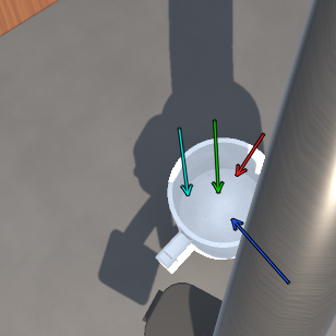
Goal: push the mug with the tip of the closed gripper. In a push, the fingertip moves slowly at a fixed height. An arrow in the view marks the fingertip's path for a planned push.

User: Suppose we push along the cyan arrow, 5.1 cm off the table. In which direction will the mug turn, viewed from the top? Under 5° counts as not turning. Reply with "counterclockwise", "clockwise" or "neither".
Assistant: counterclockwise
